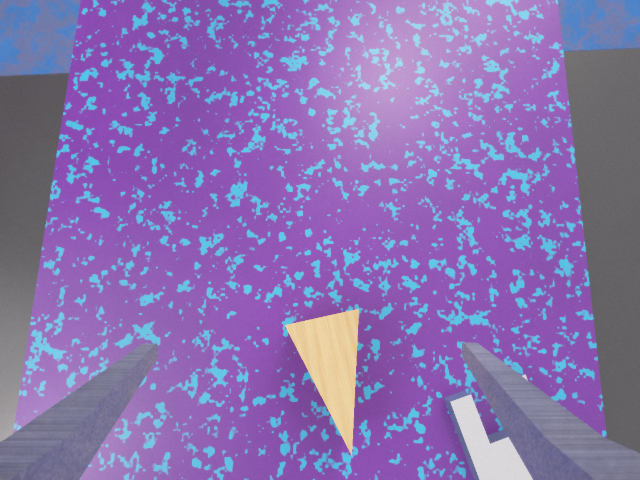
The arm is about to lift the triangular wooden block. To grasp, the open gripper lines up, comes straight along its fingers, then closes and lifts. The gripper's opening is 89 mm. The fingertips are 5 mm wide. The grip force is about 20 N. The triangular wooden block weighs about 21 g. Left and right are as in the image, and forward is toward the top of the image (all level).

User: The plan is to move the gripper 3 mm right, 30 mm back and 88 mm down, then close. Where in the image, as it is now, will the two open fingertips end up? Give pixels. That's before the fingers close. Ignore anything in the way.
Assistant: (229, 401) and (411, 400)

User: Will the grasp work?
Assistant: Yes
